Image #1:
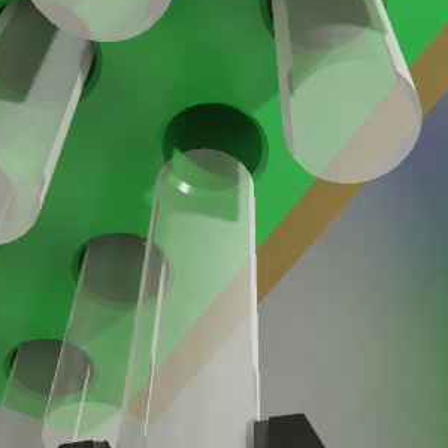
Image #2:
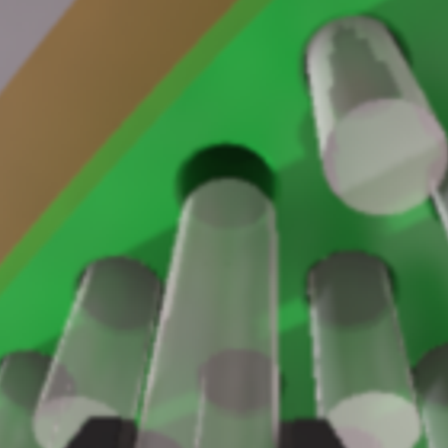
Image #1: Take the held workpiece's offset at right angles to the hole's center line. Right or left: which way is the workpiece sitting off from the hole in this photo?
left
